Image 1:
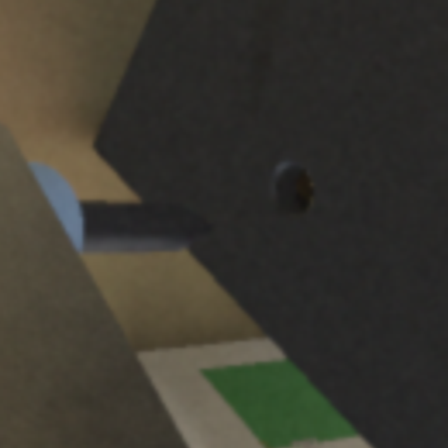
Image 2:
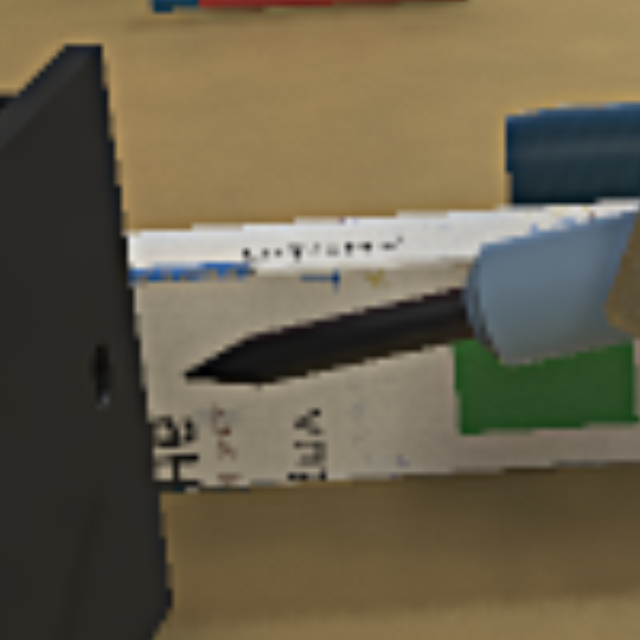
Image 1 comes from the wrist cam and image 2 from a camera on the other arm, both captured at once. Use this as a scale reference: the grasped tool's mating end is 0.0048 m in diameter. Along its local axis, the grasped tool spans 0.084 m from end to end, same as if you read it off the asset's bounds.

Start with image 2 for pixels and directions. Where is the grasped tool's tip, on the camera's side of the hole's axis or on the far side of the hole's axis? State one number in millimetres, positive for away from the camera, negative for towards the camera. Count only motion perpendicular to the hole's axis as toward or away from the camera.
+7.3

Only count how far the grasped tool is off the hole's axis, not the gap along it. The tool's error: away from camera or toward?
Away from the camera.

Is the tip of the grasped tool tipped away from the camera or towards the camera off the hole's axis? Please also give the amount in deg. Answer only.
Away, 10°

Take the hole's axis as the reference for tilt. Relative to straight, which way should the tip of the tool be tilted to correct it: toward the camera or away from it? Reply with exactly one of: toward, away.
toward

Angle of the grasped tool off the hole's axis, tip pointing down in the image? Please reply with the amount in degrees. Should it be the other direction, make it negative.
+10

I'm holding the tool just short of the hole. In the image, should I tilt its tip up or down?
Up
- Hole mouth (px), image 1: (291, 190)
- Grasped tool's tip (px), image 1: (209, 226)
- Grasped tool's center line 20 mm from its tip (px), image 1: (102, 226)
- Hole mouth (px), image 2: (102, 374)
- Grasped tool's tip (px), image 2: (185, 376)
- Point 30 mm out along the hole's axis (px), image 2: (431, 365)
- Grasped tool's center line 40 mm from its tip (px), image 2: (591, 284)
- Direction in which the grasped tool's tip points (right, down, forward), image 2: [-0.94, 0.17, 0.29]
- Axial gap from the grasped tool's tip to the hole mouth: 5.8 mm
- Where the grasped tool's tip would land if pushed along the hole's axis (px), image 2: (123, 378)
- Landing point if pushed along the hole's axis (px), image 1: (249, 229)

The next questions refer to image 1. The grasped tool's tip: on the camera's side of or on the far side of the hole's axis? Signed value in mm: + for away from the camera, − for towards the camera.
+6.0
